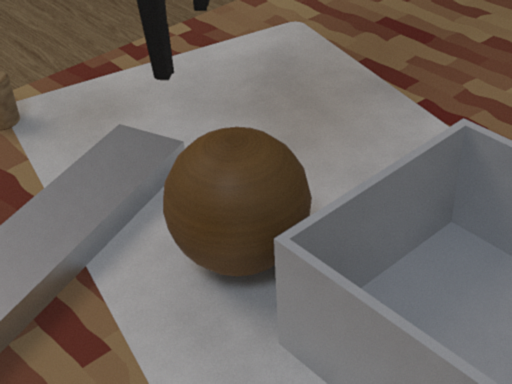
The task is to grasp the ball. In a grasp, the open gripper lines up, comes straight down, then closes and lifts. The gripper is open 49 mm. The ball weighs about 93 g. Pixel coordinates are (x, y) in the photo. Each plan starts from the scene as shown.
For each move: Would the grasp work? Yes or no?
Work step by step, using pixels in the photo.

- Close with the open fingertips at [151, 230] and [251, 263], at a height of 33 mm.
Way in: clear.
The fingers overlap it by 13 mm from their tips.
They only catch its edge, so the first finger pushes it aside.
Answer: No

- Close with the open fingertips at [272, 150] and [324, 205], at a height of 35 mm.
Way in: clear.
The fingers overlap it by 15 mm from their tips.
They only catch its edge, so the first finger pushes it aside.
Answer: No
